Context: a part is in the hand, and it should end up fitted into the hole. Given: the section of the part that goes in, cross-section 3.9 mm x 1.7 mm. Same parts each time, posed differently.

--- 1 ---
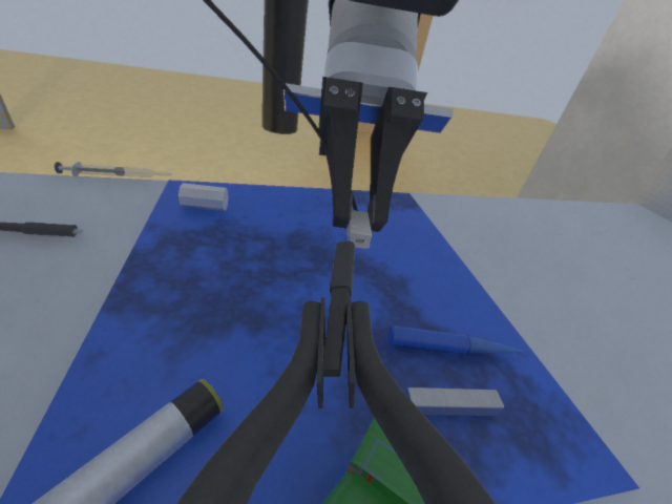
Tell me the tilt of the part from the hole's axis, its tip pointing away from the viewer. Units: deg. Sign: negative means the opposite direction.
2
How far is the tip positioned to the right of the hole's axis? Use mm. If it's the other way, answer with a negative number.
-6.7
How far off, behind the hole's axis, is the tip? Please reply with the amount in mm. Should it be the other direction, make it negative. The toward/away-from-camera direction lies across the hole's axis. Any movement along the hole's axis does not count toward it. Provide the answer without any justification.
-1.6
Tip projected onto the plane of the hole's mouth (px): [346, 239]
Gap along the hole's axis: 3.0 mm

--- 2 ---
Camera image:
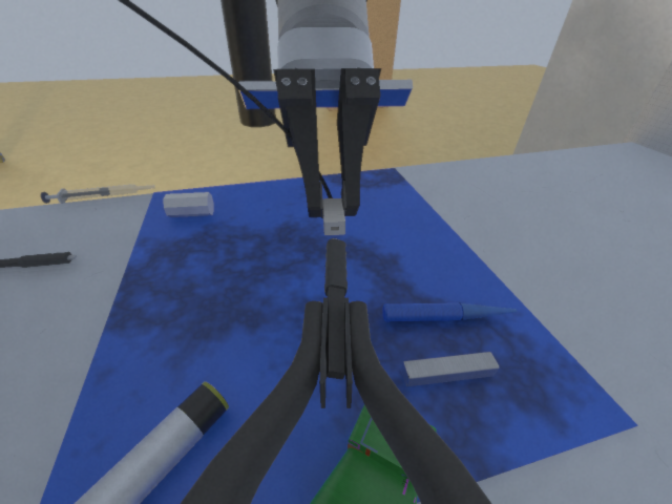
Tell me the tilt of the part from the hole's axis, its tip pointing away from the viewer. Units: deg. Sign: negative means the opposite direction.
3
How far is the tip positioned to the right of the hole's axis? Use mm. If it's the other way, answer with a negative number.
-0.2
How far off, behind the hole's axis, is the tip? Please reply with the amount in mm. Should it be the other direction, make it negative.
1.2
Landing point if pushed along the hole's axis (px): [334, 230]
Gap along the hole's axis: 8.5 mm

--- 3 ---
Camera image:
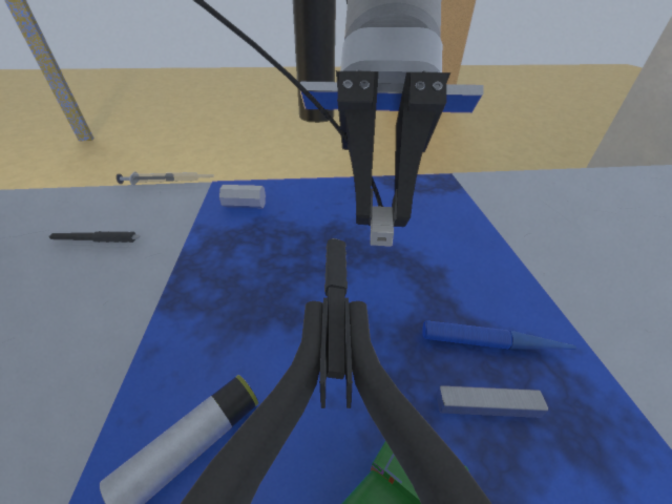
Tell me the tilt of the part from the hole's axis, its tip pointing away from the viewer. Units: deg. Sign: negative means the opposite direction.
4
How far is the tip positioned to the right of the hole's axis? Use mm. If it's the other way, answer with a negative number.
-22.4
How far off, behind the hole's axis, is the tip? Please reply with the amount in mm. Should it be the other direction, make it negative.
1.0
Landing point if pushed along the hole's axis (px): [336, 237]
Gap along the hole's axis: 2.4 mm

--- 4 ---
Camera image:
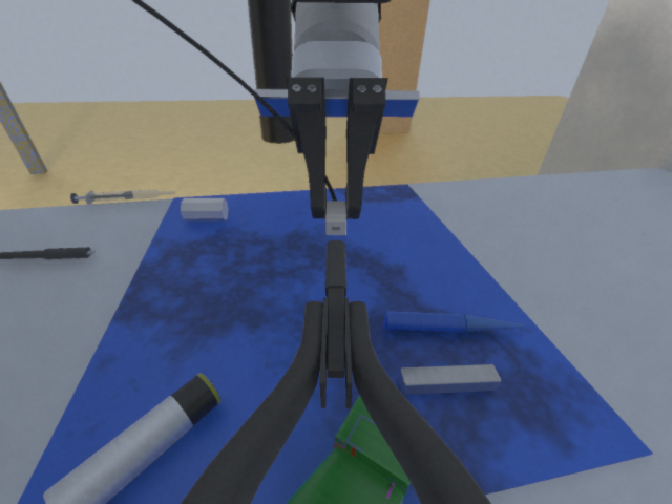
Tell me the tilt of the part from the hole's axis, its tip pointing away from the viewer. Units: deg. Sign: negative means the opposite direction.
0
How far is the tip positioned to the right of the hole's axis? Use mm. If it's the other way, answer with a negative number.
0.0
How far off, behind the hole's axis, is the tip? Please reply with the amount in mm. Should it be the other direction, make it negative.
1.2
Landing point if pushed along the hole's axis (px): [335, 230]
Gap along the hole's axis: 10.9 mm

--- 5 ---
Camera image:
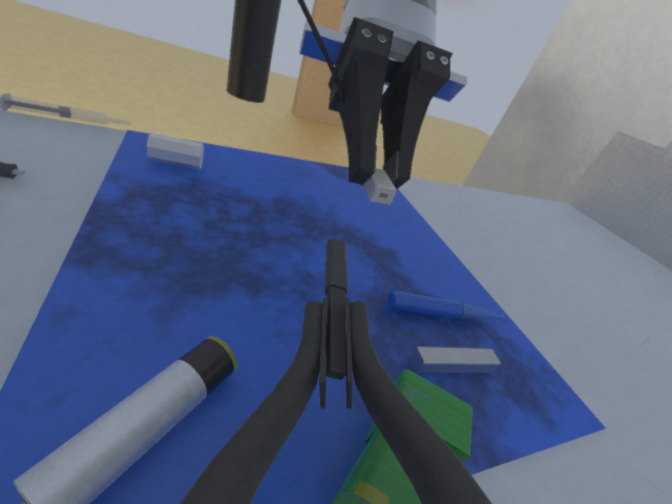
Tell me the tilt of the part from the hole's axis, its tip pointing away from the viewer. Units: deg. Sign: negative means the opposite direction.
4
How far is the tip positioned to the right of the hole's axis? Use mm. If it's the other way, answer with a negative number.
-29.1
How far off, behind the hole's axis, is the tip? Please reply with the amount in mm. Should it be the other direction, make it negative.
9.1
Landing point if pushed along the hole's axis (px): [333, 229]
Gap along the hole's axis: 9.5 mm

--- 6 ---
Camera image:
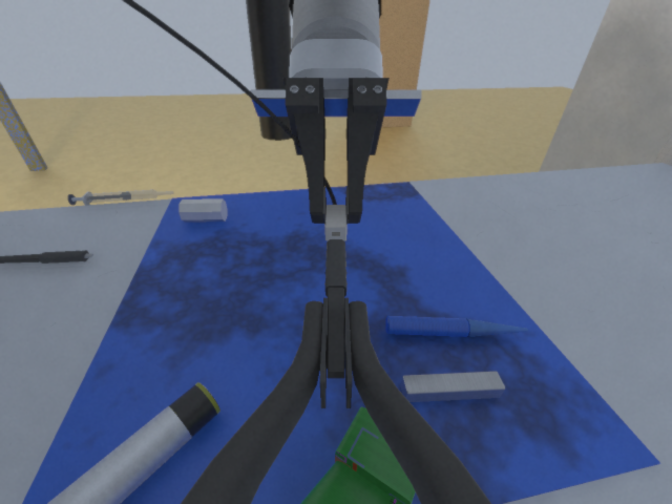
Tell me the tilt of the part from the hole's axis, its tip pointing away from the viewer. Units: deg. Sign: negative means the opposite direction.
0
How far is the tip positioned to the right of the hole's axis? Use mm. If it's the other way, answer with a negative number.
0.0
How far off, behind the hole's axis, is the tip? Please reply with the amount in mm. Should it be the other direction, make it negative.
0.0
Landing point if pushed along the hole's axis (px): [335, 234]
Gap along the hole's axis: 5.7 mm

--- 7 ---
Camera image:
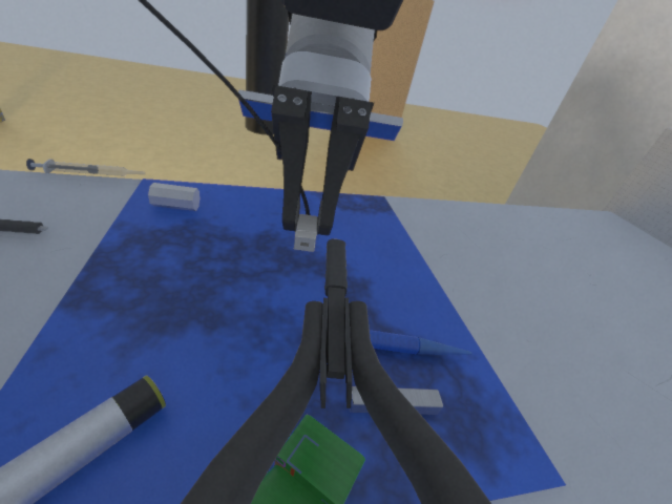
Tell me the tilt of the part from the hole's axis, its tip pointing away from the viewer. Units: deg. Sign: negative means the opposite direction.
0
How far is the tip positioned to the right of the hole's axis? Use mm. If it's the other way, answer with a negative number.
15.7
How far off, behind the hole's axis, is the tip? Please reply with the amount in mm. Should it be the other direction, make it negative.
-8.4
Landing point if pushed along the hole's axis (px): [336, 233]
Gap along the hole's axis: 6.7 mm

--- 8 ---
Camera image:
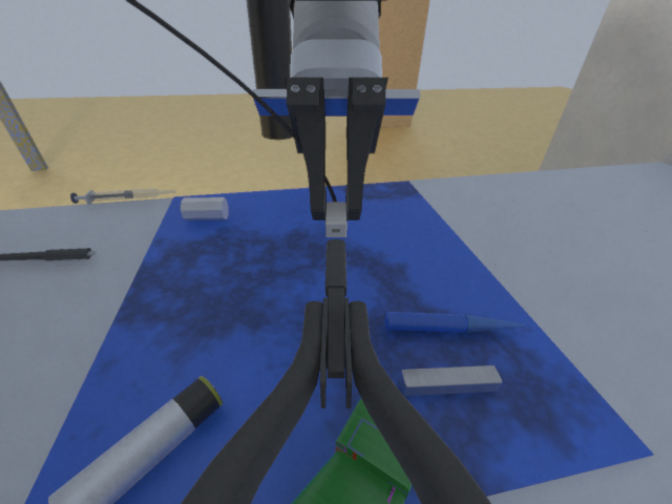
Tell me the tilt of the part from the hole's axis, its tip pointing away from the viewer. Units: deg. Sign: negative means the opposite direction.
0
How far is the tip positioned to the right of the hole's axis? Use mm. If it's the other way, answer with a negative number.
-0.1
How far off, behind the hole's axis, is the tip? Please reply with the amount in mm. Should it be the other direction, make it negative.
-0.1
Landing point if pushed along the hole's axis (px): [335, 230]
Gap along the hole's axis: 9.4 mm
